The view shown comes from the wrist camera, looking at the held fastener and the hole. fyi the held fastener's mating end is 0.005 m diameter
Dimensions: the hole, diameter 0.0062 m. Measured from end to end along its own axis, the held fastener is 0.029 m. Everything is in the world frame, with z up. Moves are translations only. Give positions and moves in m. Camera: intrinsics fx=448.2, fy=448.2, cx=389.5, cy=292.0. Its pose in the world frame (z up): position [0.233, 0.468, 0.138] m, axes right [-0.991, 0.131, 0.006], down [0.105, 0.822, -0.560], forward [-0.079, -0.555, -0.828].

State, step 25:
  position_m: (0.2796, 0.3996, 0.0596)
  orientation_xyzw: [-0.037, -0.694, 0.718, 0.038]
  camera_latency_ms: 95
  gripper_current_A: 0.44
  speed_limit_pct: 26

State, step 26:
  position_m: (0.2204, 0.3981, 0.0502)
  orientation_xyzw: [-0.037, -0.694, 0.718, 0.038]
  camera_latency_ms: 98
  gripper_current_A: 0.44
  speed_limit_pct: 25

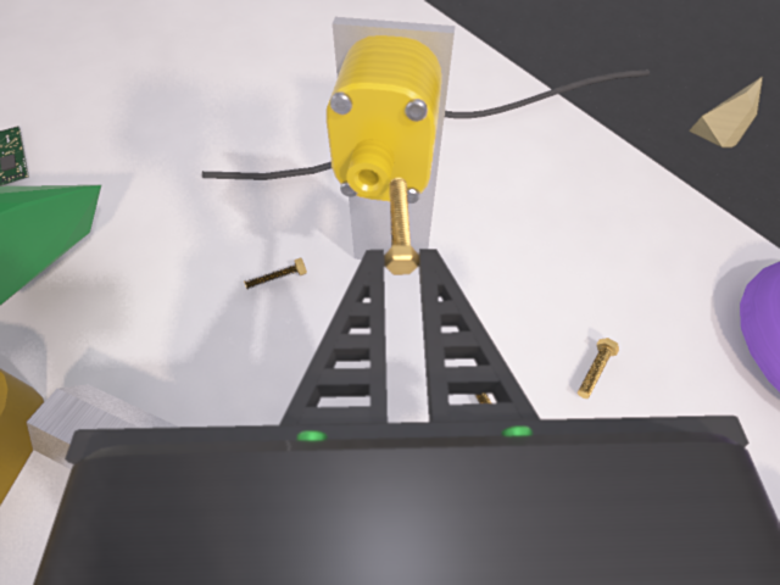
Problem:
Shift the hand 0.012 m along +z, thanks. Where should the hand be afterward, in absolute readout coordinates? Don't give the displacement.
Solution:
(0.2204, 0.3981, 0.0622)
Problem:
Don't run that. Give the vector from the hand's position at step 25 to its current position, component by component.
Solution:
(-0.0592, -0.0015, -0.0094)
